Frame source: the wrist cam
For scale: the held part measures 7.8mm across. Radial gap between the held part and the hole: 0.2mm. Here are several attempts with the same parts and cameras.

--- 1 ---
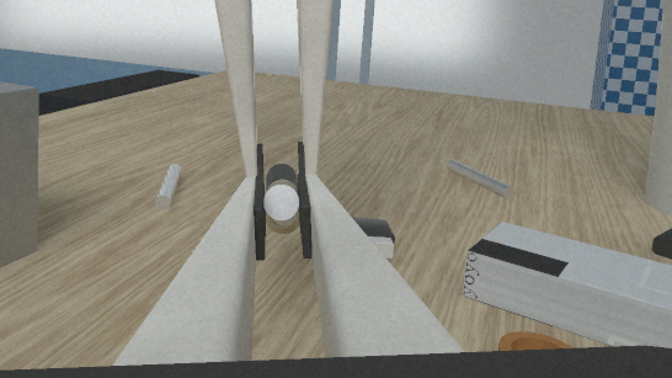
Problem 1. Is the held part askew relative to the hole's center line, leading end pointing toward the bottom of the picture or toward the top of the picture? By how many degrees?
17° down

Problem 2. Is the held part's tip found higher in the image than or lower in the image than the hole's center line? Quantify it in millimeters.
3.5 mm higher

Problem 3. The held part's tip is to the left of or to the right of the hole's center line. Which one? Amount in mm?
0.2 mm right

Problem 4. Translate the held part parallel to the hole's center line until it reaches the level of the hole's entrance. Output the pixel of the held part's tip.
x=283, y=203

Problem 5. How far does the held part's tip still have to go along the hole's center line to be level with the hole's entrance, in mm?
Hard to tell when looking along the axis: about 7 to 30 mm. A side view would help.

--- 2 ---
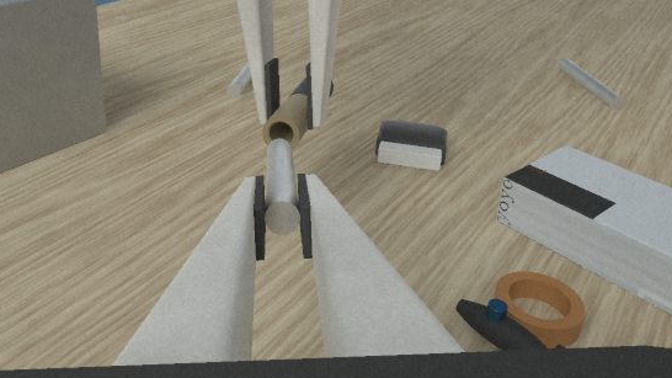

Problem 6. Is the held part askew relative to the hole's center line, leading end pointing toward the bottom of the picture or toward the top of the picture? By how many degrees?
7° down

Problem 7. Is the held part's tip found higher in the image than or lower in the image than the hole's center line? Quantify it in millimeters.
1.0 mm lower

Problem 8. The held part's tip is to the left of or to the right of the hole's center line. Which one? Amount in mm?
2.7 mm right

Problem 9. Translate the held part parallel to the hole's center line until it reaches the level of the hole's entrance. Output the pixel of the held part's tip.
x=289, y=138

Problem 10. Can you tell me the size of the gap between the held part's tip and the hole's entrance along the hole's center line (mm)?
11.4

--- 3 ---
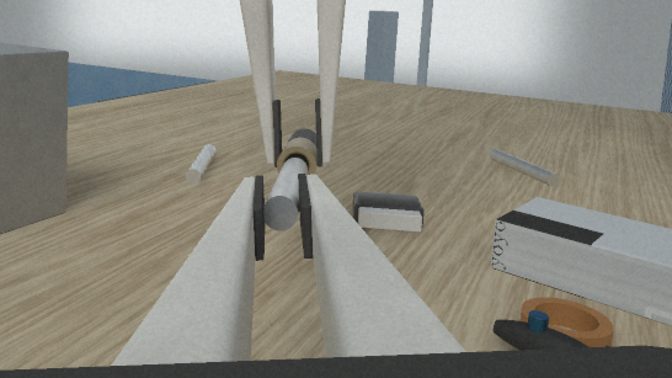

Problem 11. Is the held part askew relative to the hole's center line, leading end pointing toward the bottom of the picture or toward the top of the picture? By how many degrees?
0°

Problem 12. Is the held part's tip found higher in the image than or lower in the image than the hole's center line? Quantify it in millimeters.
0.2 mm lower

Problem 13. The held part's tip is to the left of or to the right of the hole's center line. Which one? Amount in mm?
0.0 mm

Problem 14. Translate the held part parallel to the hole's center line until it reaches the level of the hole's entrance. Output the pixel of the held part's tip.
x=296, y=166

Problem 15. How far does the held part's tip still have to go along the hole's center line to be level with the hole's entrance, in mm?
Hard to tell when looking along the axis: about 3 to 25 mm. A side view would help.

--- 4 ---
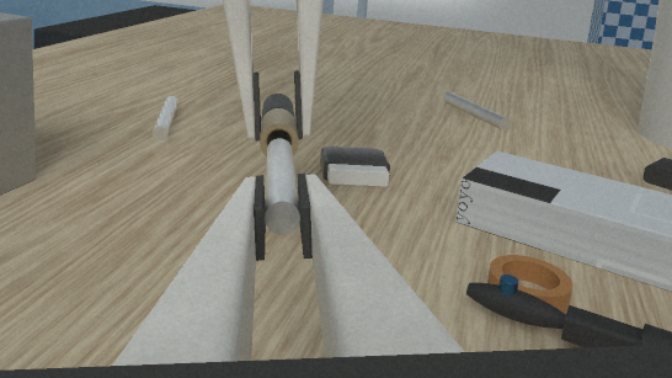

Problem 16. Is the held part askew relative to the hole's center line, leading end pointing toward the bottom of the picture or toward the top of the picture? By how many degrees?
0°

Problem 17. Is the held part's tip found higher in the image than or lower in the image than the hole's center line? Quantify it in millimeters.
0.0 mm

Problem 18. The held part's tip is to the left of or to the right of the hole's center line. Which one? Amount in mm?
0.0 mm

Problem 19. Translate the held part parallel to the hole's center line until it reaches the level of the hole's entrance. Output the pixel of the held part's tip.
x=279, y=142

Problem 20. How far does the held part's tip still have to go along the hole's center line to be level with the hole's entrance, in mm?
Hard to tell when looking along the axis: about 7 to 29 mm. A side view would help.

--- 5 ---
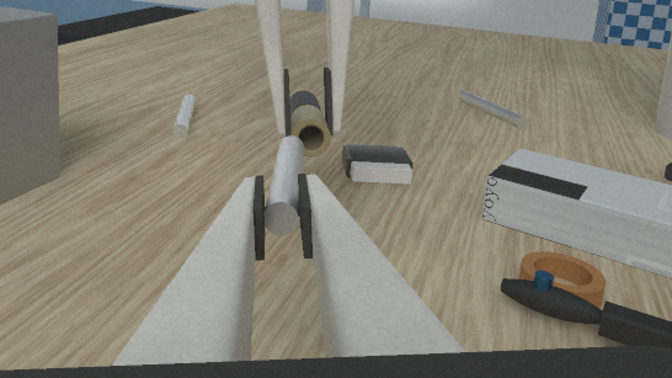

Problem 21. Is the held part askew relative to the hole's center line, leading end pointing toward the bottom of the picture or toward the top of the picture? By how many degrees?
1° up

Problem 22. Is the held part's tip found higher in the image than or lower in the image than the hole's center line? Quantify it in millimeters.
0.4 mm lower

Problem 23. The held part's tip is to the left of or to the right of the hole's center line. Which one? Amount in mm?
6.7 mm left

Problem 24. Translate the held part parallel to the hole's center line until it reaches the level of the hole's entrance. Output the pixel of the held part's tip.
x=290, y=139

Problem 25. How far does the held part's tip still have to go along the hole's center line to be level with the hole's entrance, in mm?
Hard to tell when looking along the axis: about 7 to 29 mm. A side view would help.

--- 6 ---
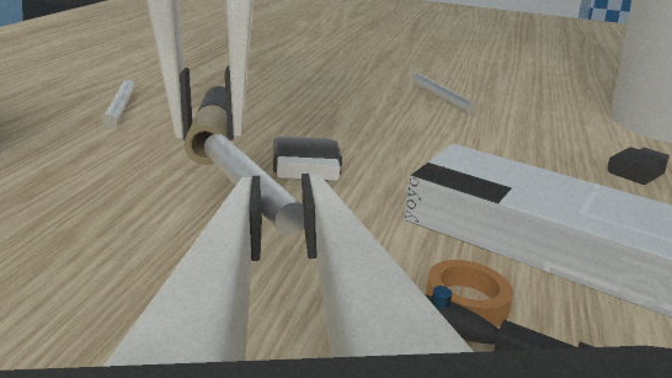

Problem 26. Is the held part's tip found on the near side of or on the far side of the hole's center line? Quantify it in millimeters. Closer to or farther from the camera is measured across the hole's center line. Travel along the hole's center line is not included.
1.2 mm to the near side

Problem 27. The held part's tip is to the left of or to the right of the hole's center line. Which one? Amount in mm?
3.5 mm right

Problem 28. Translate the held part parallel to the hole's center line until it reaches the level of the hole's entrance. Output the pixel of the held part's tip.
x=216, y=144

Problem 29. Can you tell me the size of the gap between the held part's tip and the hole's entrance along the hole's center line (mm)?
1.6

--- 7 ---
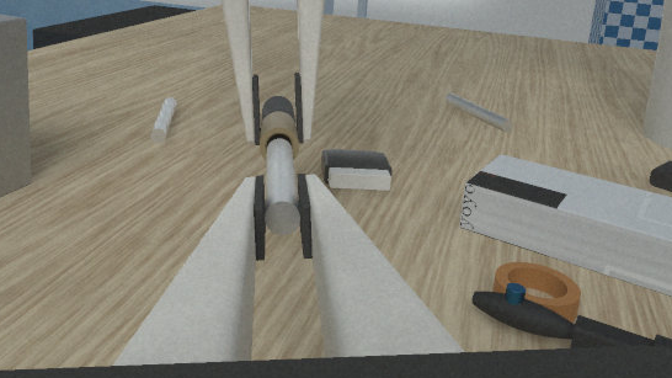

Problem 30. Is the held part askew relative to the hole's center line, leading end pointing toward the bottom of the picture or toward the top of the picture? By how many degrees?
0°

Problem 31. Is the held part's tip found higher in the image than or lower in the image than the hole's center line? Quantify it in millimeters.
0.0 mm

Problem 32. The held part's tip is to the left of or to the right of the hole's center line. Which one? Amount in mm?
0.0 mm

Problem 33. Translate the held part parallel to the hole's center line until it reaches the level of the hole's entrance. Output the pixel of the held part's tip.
x=279, y=146

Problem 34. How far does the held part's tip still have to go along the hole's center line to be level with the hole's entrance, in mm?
Hard to tell when looking along the axis: about 1 to 23 mm. A side view would help.
